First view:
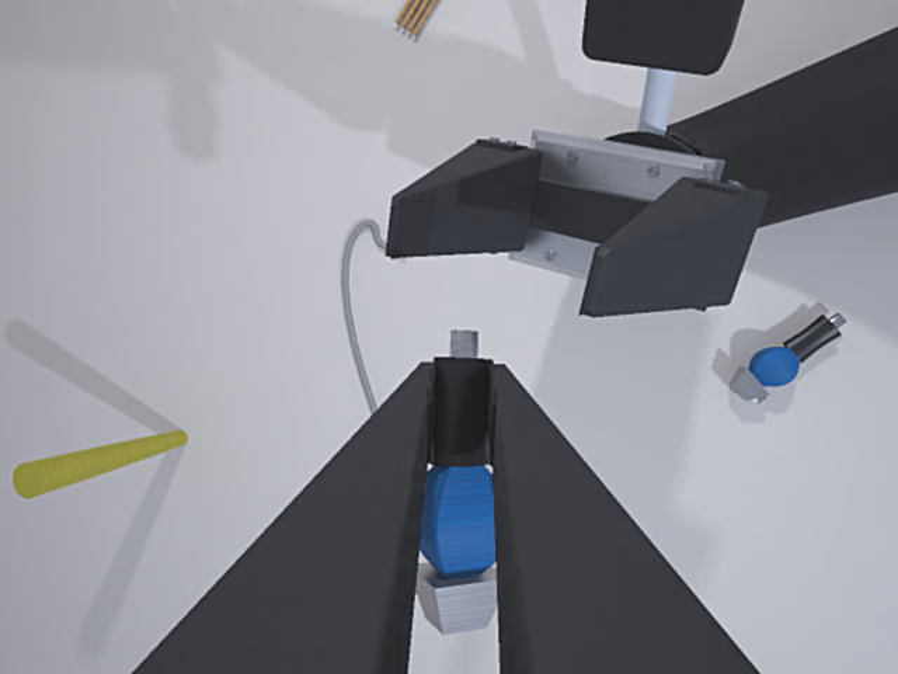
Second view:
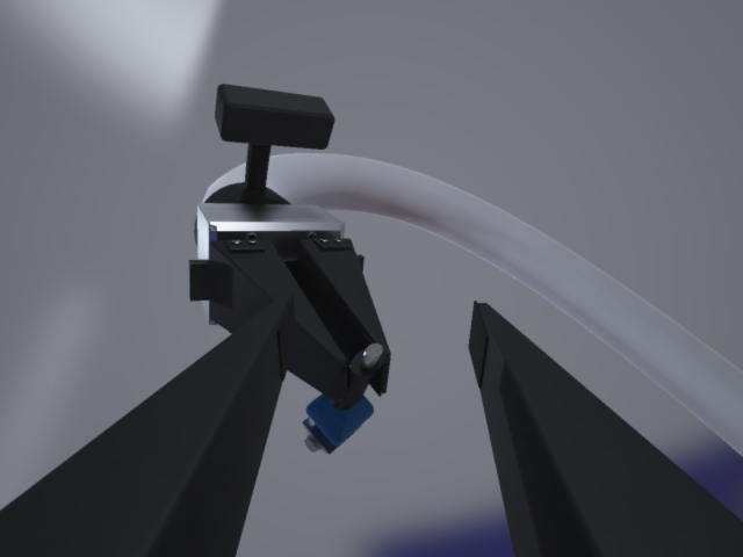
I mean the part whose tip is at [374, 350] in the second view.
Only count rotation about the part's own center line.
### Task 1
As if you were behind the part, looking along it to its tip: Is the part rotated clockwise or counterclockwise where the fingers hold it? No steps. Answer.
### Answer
Clockwise
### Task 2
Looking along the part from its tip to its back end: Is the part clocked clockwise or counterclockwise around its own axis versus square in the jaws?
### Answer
Counterclockwise
